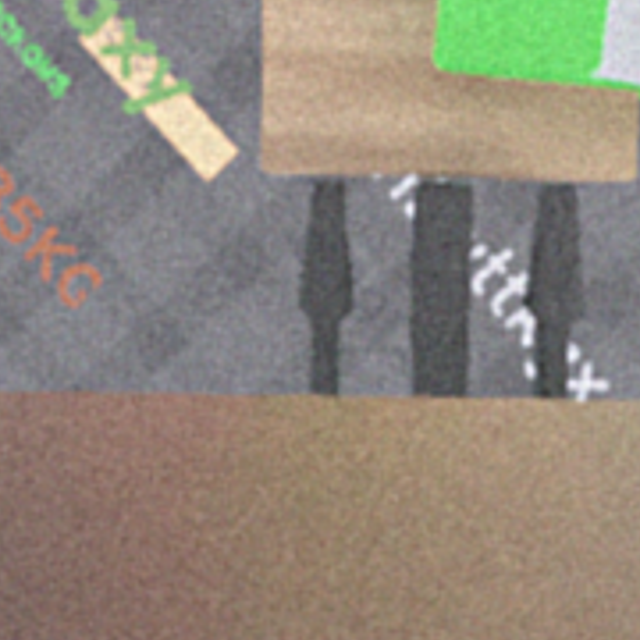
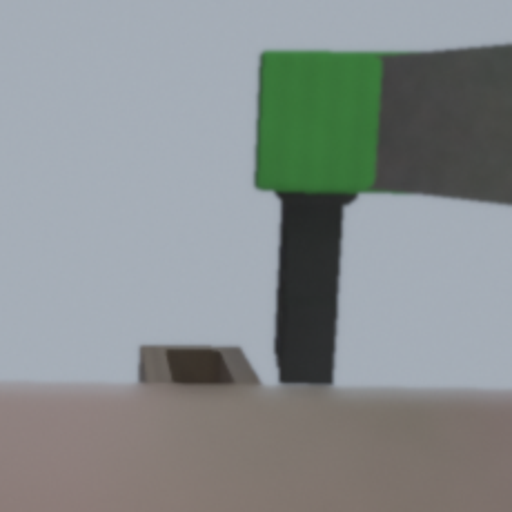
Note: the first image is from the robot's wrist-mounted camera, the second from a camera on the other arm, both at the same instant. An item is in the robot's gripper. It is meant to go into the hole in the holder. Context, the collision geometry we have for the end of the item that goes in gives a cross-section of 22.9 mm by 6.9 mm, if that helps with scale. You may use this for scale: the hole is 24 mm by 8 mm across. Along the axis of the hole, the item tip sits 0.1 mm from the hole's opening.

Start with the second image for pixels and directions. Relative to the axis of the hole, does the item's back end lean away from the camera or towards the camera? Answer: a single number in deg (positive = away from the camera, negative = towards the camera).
0
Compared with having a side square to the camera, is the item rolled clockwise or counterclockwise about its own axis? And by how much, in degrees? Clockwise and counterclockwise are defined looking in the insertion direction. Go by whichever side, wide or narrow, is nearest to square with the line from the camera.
Counterclockwise, 4°
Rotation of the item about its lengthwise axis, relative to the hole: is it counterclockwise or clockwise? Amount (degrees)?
Clockwise, 7°
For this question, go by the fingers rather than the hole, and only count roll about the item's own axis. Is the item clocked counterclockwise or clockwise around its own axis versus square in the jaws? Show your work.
Across its tip, its midline runs from (275, 367) to (327, 369)
Square in the fingers, that would run from (275, 366) to (327, 369)
So it's rolled about 2° counterclockwise
So: Counterclockwise
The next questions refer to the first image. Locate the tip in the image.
(442, 181)
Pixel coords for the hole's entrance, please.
(452, 175)
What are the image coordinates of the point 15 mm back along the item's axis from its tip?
(437, 366)
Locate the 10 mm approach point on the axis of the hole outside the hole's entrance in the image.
(448, 289)
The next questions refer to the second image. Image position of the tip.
(301, 368)
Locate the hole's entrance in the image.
(198, 367)
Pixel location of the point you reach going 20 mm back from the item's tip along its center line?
(309, 218)
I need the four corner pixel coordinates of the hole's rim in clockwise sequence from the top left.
(164, 349), (219, 350), (238, 388), (173, 387)
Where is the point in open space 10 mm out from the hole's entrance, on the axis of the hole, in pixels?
(200, 293)
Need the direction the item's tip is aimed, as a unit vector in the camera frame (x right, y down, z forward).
[-0.02, 0.98, 0.21]
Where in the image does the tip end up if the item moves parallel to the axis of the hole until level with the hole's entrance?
(301, 369)
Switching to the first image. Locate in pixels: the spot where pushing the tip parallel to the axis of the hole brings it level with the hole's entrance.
(443, 179)
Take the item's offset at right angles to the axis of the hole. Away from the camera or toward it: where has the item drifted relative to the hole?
Toward it
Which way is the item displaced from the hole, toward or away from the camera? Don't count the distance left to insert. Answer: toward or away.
toward
